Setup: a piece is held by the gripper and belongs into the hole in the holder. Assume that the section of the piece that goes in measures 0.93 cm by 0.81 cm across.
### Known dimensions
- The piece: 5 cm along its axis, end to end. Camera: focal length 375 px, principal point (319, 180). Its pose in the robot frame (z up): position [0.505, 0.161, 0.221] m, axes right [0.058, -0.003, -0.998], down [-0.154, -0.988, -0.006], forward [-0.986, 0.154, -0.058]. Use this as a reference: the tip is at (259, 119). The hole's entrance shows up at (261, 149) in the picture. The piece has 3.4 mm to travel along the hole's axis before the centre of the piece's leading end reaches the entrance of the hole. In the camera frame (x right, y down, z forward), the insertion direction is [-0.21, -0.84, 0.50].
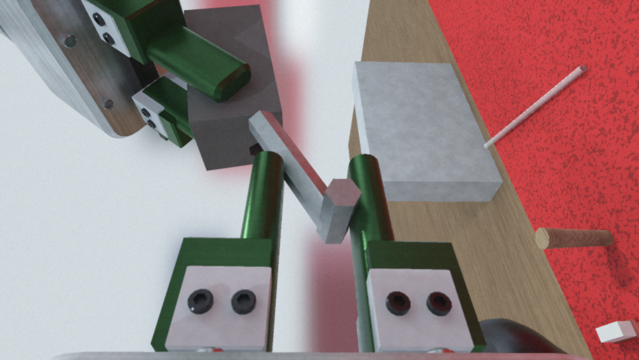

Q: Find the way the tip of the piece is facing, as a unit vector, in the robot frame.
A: [-0.36, 0.78, 0.52]
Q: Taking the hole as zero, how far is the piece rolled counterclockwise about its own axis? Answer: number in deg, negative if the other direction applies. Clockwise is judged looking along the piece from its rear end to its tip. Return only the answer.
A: -4.8
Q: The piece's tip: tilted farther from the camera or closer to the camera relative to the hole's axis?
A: farther
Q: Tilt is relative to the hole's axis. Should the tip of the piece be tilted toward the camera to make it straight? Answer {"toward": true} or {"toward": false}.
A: {"toward": true}
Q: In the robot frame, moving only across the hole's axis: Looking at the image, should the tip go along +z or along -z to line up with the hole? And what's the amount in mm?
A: +z, 1 mm
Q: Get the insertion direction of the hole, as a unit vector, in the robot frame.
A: [-0.38, 0.91, 0.18]
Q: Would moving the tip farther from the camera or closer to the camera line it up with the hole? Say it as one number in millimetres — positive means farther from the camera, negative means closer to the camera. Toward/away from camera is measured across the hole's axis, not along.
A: +22
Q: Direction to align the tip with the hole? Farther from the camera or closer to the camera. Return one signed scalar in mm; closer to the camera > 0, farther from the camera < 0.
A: -22
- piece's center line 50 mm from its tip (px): (343, 235)
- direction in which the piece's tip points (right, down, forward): [-0.54, -0.72, 0.44]
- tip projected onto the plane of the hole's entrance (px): (257, 111)
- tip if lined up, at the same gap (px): (262, 156)
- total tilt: 20.5 deg
